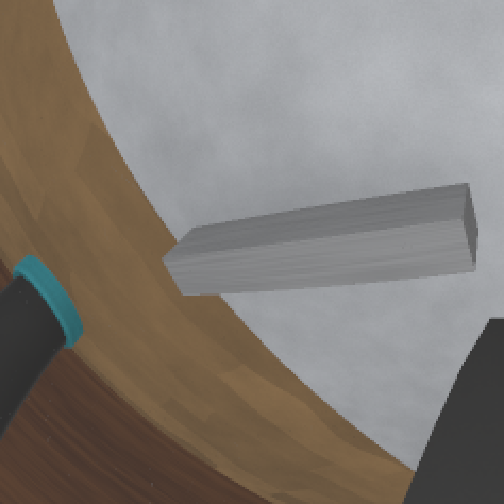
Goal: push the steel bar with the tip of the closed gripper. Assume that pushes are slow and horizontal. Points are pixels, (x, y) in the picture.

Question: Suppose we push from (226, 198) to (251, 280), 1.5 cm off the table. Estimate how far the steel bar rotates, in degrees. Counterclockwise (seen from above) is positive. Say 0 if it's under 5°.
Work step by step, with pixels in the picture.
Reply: In the picture, it goes mostly down.
The center of mass is at (300, 247).
The push's line passes left of the center of mass.
Pushing down, left of the center of mass, turns it counterclockwise.
Answer: 26
